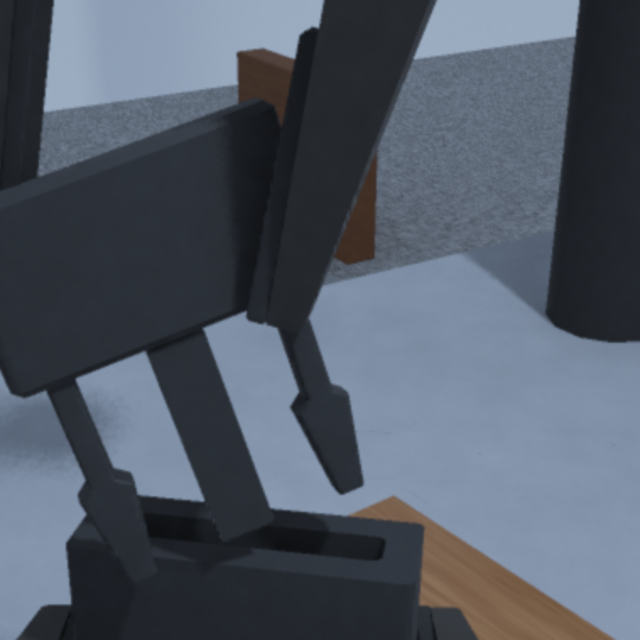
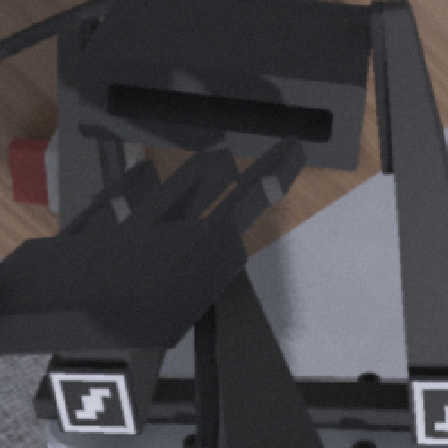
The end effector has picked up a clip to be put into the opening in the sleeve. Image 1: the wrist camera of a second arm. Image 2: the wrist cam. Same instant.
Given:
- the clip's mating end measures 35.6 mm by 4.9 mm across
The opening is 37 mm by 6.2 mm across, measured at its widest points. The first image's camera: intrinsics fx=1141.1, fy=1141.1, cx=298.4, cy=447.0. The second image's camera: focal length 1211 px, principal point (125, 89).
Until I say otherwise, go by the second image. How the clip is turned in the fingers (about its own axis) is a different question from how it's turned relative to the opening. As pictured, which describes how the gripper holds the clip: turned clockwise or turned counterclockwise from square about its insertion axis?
It's held turned counterclockwise from square.
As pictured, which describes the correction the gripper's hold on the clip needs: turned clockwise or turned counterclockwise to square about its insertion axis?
It needs to be turned clockwise.
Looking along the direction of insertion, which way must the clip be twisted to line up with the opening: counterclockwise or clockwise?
clockwise
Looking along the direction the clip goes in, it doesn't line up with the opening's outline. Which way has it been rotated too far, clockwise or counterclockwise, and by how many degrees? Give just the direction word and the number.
counterclockwise 26.8
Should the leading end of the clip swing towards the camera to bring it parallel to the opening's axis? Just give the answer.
No
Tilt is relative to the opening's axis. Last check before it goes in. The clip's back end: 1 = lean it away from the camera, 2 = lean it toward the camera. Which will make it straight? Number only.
2
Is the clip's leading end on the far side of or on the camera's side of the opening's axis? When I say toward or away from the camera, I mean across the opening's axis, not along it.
Far side
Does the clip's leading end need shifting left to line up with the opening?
Yes
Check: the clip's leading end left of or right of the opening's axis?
Right
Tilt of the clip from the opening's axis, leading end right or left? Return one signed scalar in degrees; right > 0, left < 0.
17.8
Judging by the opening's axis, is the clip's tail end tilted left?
Yes
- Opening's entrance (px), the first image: (247, 535)
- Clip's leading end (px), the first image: (245, 526)
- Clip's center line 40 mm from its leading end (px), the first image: (132, 231)
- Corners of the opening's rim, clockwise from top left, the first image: (123, 510), (387, 537), (381, 562), (108, 532)
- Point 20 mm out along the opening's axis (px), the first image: (246, 399)
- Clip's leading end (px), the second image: (218, 162)
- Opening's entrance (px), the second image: (217, 112)
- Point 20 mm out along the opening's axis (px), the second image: (196, 176)
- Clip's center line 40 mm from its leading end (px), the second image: (83, 296)
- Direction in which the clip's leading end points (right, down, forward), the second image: [0.52, -0.41, 0.75]
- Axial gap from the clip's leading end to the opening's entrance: 5.0 mm
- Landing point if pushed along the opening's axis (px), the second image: (222, 147)
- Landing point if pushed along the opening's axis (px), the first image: (246, 560)
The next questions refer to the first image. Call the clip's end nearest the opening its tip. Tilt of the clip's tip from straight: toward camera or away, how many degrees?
Toward, 3.3°
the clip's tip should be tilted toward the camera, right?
no
